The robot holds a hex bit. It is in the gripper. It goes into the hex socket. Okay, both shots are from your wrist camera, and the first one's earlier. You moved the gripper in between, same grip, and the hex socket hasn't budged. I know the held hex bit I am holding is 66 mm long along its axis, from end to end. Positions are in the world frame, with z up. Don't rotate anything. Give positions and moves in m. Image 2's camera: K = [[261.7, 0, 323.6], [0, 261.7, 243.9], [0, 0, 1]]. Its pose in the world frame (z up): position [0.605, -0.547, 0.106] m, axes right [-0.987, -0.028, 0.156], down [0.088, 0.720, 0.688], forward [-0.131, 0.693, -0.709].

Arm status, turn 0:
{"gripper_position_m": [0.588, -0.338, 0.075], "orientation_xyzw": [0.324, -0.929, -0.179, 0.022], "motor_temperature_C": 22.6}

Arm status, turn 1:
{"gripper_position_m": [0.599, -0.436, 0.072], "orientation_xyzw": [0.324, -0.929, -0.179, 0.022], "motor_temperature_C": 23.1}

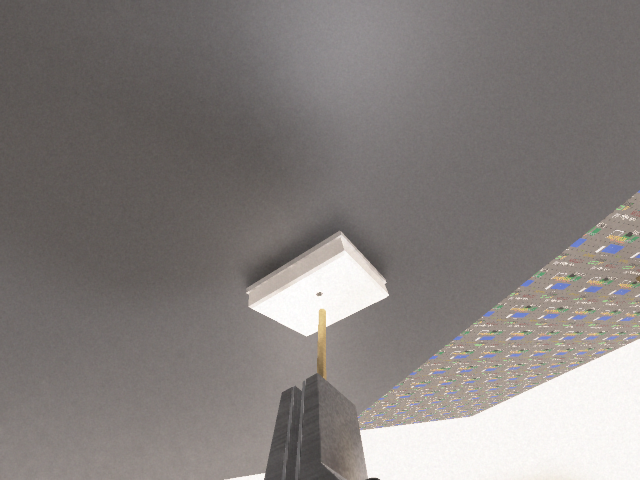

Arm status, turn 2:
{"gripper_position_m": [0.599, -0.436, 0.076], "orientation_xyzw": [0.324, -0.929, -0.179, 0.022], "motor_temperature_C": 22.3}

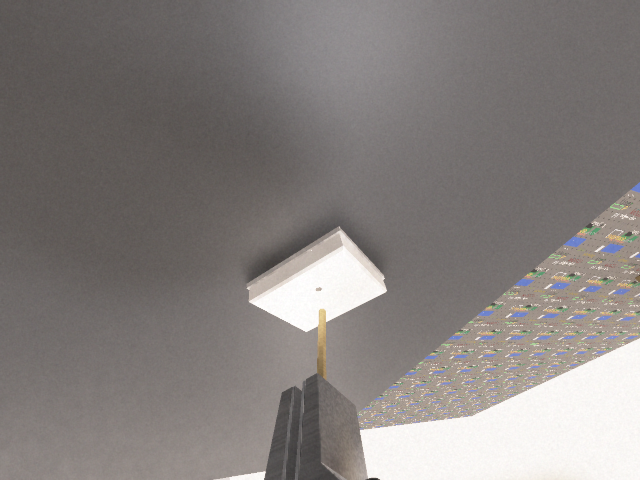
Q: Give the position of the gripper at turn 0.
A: [0.588, -0.338, 0.075]
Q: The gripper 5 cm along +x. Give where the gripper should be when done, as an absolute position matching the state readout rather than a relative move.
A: [0.649, -0.436, 0.076]
